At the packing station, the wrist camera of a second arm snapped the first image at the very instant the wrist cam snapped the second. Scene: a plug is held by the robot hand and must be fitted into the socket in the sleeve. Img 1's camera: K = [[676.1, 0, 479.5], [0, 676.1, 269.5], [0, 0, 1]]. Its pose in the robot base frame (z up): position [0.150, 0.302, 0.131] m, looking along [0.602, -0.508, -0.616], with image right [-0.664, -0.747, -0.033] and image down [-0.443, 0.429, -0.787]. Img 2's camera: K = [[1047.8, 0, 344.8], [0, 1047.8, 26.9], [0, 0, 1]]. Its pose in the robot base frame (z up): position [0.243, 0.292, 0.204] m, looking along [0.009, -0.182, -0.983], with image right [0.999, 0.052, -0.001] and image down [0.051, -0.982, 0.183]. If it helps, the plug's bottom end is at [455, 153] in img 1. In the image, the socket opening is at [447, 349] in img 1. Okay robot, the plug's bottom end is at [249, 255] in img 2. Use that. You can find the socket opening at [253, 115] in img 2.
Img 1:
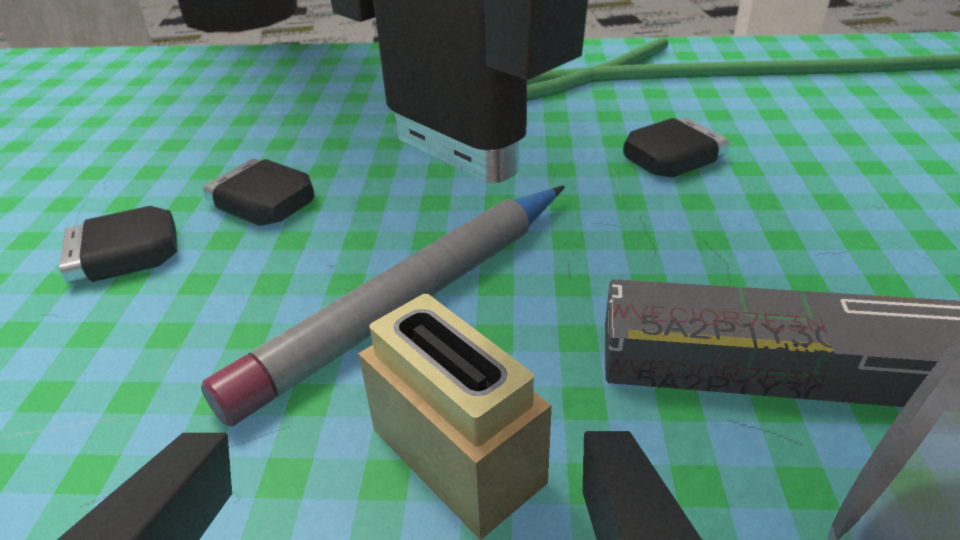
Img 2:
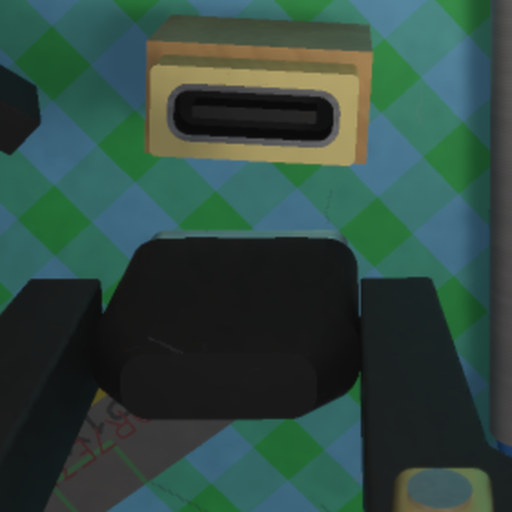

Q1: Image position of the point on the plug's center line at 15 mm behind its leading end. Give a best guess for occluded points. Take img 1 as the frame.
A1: [450, 69]
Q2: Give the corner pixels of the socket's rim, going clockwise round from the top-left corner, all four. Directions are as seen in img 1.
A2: [393, 325], [422, 309], [507, 375], [477, 396]
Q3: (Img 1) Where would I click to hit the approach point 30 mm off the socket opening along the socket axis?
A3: [437, 226]
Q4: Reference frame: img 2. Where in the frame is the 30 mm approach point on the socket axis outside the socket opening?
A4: [234, 173]
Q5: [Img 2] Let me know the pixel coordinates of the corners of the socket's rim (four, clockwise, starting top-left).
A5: [174, 89], [334, 97], [332, 142], [173, 134]
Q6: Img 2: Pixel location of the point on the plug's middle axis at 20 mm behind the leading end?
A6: [232, 326]
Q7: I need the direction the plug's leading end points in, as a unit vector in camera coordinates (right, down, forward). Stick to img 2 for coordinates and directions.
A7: [0.00, -0.18, 0.98]
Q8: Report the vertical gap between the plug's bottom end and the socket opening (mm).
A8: 40
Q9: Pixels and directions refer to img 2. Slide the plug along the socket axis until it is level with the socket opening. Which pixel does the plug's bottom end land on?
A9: [270, 160]
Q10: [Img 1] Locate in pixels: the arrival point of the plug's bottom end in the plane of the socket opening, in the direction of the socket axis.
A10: [466, 324]
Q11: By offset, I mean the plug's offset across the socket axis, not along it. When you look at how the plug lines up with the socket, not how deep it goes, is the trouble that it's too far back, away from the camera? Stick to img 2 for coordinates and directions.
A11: Yes
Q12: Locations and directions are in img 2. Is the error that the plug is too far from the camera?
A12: Yes
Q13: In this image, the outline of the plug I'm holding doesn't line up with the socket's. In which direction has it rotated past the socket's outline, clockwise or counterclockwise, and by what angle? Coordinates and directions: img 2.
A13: Counterclockwise, 3°.
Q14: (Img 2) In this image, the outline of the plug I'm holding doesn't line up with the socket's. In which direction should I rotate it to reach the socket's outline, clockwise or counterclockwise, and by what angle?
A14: Clockwise, 3°.
